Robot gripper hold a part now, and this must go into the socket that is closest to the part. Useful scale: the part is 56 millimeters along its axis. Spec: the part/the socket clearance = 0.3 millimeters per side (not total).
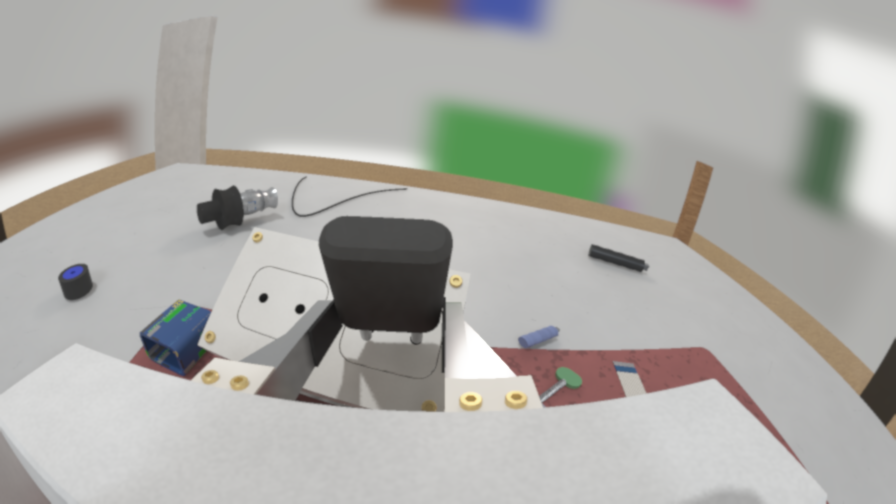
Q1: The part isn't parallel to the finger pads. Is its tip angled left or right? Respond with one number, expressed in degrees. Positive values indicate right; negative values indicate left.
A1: -6

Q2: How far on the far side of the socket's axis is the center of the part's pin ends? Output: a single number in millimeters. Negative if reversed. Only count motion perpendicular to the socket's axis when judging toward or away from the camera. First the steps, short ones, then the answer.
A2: Tip at (391,337), socket at (392,333)
Gap along the axis ≈ 4.3 mm
Pushed straight in, it lands at (392,341)
Its miss has a component of 7.3 px toward the camera
Scale that way ≈ 2.42 px/mm
Offset = 7.3 / 2.42 = 3.0 mm
=> -3.0

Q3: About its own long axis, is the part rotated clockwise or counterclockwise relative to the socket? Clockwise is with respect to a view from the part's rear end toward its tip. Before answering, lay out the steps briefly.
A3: Across its tip, its midline runs from (361,335) to (422,339)
Matched to the socket, that would run from (362,330) to (421,344)
So it's rolled about 12° counterclockwise
=> counterclockwise

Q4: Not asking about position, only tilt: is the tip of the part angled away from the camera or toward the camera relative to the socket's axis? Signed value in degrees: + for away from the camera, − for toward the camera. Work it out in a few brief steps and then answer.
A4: If it were straight, the part would be seen about 18° from end-on
It's seen about 27° from end-on
Its rear end leans 27 - 18 = 9° away from the camera, so its tip points toward the camera
=> -9

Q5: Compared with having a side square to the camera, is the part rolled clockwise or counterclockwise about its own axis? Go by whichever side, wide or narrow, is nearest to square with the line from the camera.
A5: clockwise

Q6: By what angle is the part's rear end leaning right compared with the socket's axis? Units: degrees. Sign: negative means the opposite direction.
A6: 4
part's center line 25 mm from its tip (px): (388,302)
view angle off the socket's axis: 19°
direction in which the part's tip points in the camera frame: [-0.10, 0.66, 0.75]
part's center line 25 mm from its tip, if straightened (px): (385,313)
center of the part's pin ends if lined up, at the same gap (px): (391,329)
